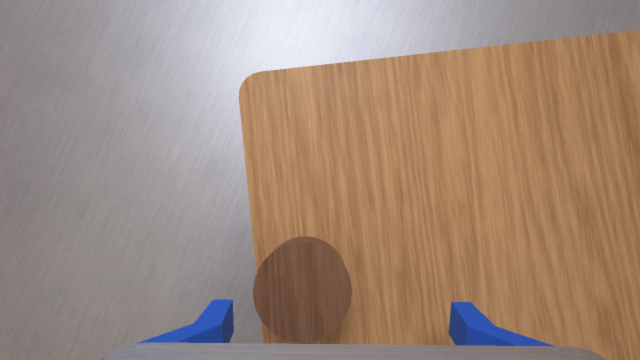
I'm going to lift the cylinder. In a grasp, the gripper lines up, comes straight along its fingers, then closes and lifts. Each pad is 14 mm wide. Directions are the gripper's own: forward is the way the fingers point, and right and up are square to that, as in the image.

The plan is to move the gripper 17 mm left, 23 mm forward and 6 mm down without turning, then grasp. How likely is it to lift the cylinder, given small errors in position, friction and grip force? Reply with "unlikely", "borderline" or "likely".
likely

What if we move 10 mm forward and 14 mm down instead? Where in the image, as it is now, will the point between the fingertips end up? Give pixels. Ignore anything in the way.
[339, 332]

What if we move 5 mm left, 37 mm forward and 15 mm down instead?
[326, 302]

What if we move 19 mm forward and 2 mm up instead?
[339, 289]
